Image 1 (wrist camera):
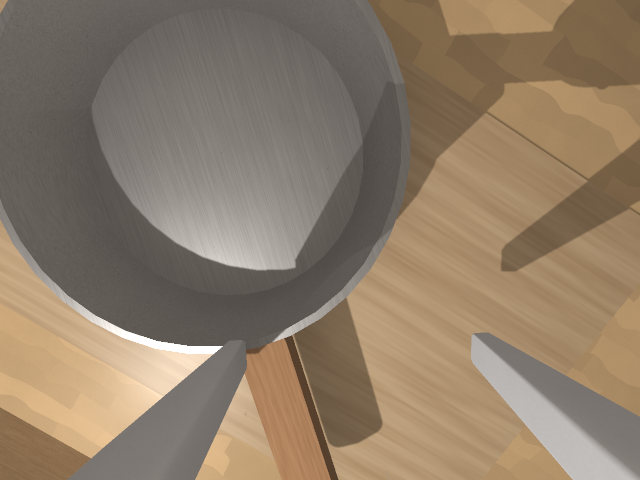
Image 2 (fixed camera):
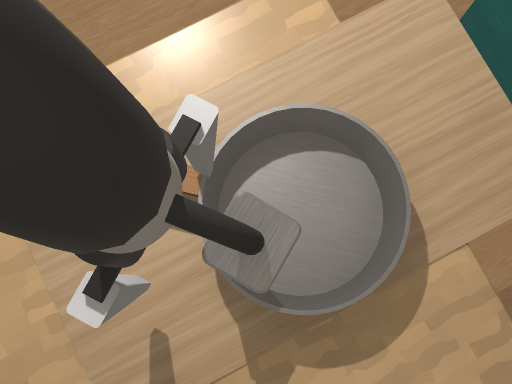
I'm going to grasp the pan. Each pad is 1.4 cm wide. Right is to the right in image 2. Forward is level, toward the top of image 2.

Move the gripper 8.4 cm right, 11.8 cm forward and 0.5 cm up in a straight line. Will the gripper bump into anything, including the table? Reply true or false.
false
